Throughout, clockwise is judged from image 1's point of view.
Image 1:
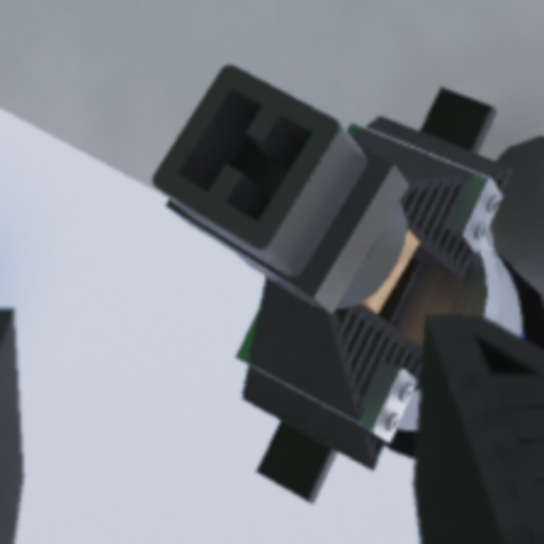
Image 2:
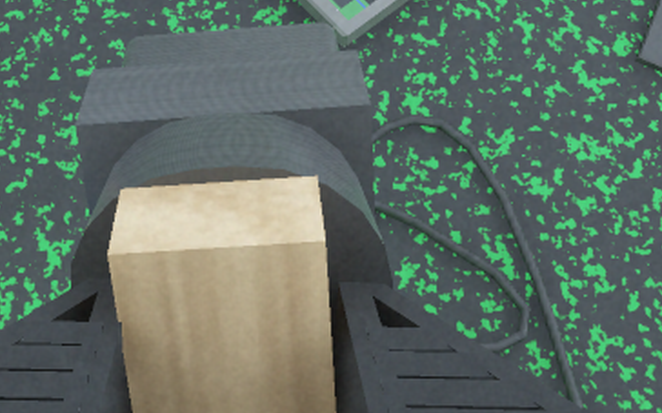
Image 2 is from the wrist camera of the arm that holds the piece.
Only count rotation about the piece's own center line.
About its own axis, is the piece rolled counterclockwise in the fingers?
No

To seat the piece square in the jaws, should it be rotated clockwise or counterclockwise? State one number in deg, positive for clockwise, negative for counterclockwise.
-5
